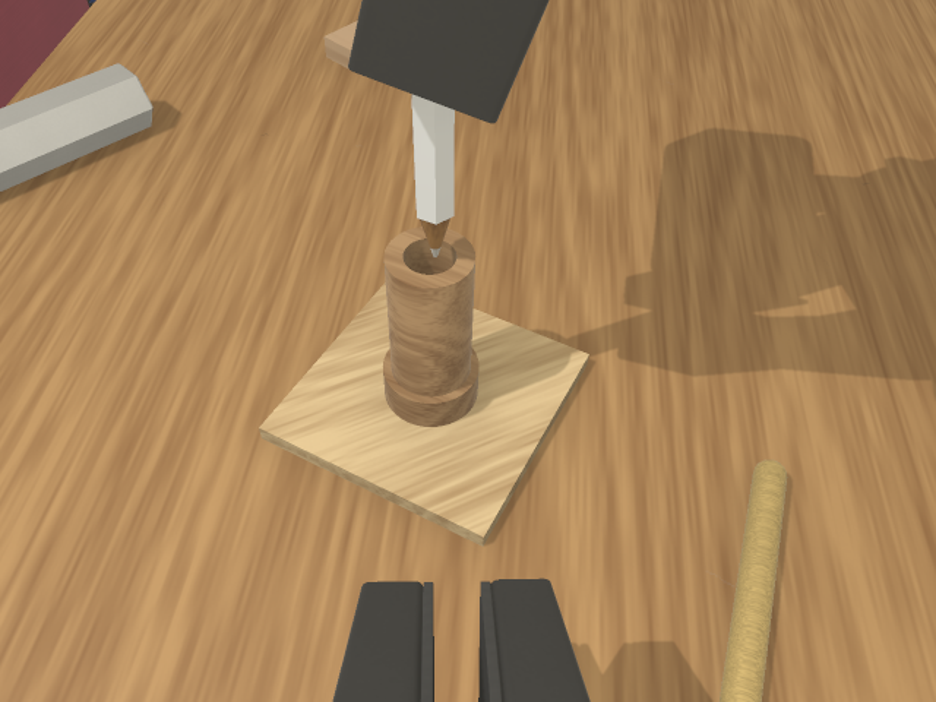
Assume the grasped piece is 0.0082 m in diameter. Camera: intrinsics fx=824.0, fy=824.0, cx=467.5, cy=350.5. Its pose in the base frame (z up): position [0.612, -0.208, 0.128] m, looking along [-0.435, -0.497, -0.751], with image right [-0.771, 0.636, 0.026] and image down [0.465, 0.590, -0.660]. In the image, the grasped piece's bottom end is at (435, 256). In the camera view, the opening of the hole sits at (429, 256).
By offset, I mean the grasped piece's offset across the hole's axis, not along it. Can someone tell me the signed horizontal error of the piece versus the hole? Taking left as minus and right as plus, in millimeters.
+1 mm
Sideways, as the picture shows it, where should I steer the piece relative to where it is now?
Further left
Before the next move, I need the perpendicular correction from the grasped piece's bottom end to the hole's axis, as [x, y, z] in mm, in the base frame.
[0.8, -0.9, 0.0]
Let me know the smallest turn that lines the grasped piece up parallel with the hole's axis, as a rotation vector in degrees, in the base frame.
[2, -2, 0]
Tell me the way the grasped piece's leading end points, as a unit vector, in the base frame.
[-0.04, -0.04, -1.00]
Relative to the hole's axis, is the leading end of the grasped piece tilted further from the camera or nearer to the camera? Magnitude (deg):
Further, 3°
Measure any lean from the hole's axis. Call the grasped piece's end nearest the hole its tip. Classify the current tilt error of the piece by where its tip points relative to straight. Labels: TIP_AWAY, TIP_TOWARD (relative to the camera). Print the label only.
TIP_AWAY
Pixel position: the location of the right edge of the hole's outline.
(456, 256)
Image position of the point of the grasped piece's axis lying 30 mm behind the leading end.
(433, 138)
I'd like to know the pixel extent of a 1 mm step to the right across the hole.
4.8
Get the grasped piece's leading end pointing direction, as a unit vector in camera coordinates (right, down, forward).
[-0.02, 0.61, 0.79]
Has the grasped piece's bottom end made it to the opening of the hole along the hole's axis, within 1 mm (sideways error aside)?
Yes
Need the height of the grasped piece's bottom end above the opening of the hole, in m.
0.000 m
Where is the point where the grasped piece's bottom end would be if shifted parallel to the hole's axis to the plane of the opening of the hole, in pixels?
(435, 256)
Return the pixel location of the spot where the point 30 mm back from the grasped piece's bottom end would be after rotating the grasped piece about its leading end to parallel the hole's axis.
(435, 132)
